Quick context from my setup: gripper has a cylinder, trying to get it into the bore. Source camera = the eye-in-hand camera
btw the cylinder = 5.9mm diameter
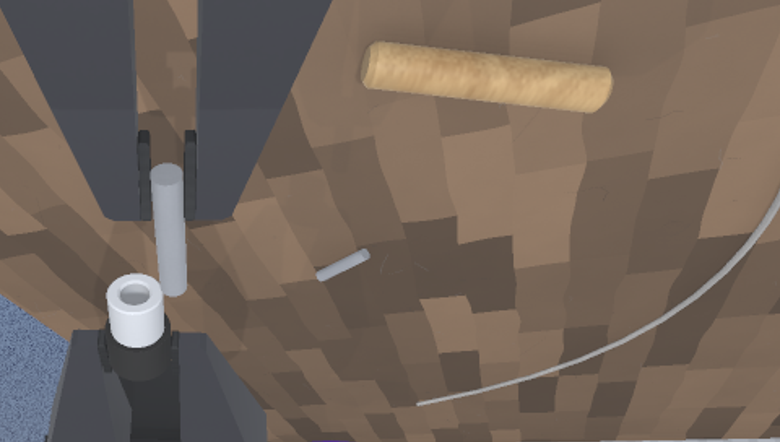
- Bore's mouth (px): [134, 292]
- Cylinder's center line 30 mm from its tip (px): [166, 181]
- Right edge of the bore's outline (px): [149, 291]
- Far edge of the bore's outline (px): [134, 281]
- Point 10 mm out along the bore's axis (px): [132, 261]
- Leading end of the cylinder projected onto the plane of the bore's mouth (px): [174, 311]
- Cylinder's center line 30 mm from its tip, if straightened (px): [171, 172]

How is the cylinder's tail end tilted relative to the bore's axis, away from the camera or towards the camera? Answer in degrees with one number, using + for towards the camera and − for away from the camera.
5

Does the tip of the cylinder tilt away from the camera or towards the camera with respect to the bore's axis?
Away

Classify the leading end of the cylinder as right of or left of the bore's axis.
Right

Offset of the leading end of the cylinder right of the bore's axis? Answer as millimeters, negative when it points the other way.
9

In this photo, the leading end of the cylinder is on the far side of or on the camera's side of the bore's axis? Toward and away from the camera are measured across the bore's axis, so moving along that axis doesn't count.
Camera's side

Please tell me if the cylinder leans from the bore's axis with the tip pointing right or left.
Right
